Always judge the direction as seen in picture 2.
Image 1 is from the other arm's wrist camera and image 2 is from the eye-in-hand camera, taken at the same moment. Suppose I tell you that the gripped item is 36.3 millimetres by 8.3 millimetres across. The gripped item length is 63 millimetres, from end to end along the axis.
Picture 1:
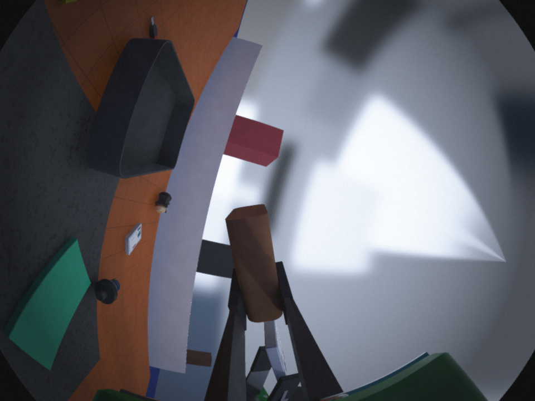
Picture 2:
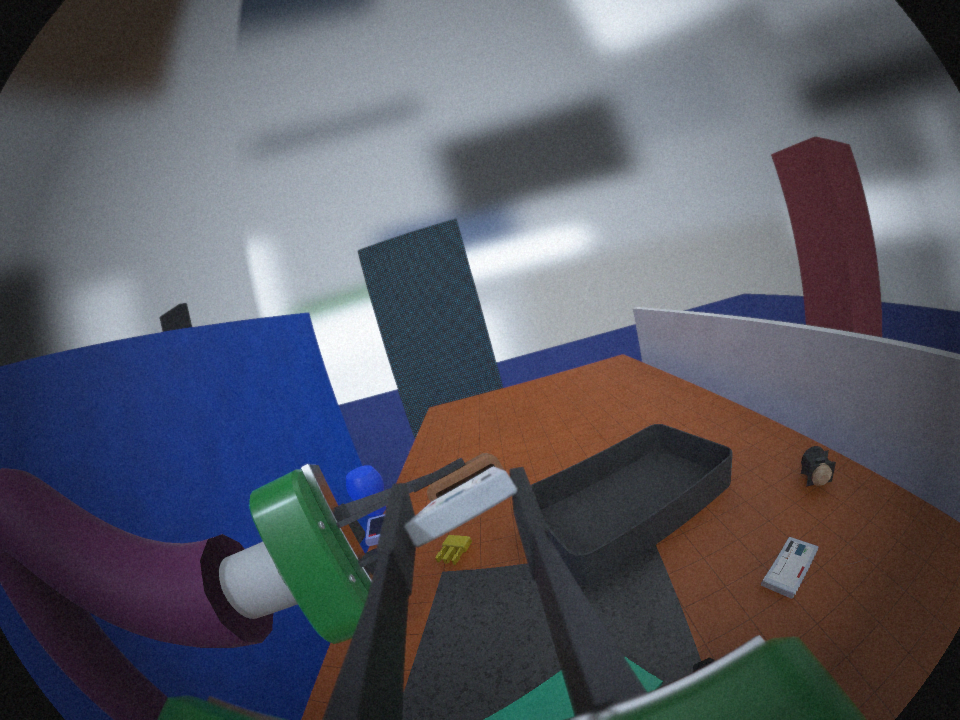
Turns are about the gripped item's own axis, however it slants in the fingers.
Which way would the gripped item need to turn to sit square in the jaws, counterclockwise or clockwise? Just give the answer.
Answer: Clockwise
